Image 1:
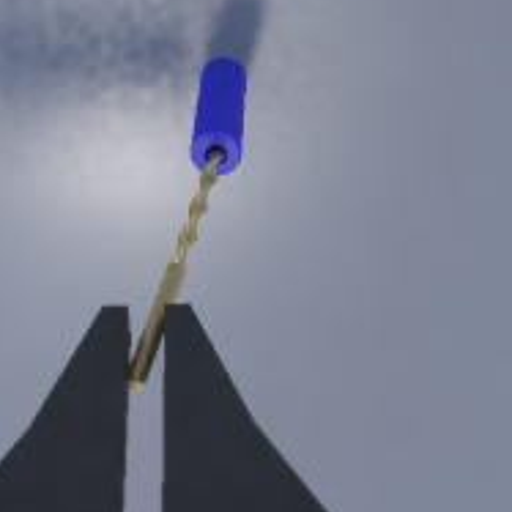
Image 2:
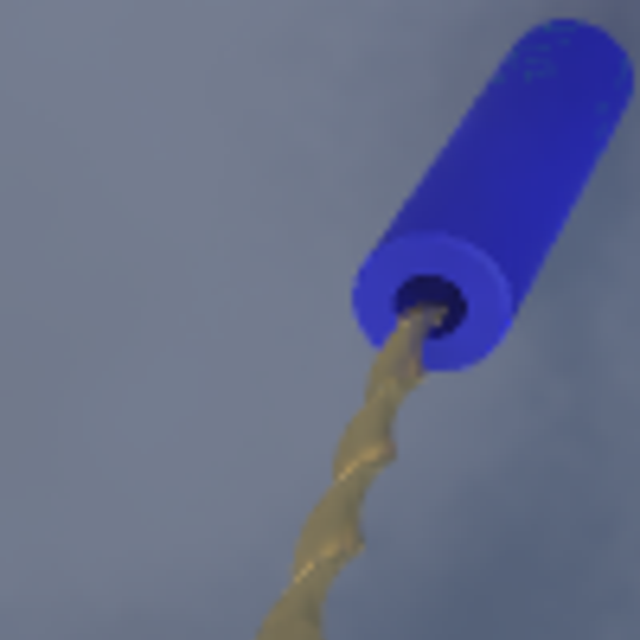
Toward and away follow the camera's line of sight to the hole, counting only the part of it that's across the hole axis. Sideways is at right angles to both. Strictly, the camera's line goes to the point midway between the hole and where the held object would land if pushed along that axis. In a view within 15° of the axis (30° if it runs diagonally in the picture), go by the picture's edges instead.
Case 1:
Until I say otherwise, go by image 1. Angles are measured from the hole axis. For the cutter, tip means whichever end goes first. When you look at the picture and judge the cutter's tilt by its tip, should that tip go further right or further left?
The tip should go further left.
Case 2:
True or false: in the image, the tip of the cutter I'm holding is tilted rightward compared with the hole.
True
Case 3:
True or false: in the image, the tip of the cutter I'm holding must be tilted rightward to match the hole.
False
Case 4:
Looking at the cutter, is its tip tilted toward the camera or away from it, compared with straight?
toward
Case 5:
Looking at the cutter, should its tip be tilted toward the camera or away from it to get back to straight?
away
